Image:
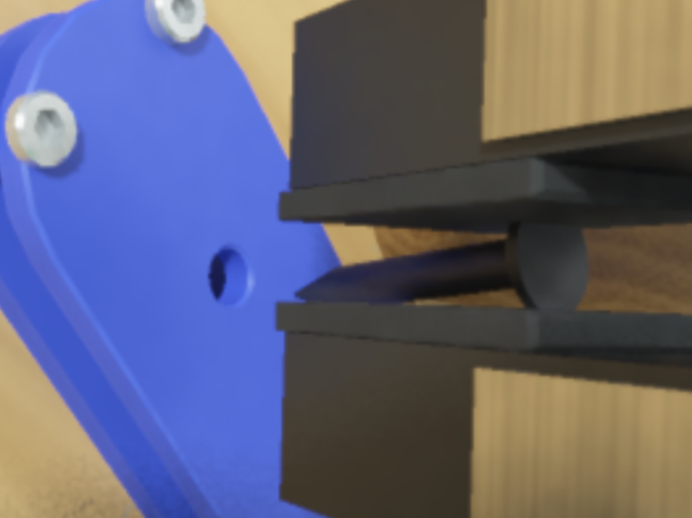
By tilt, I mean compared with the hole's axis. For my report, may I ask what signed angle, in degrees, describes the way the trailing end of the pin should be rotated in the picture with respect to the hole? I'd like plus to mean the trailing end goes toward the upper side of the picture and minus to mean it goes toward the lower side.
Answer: -5°

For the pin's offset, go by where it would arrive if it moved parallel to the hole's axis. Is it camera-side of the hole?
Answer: Yes.

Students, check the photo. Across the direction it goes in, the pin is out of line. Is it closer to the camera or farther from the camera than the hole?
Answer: Closer

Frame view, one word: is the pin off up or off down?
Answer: down

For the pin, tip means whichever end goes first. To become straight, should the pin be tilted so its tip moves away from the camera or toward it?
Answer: It should be tilted so its tip moves toward the camera.

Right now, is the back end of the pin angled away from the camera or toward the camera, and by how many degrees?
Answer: Toward the camera, 7 degrees

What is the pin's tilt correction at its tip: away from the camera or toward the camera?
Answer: The tip needs 7° toward the camera.
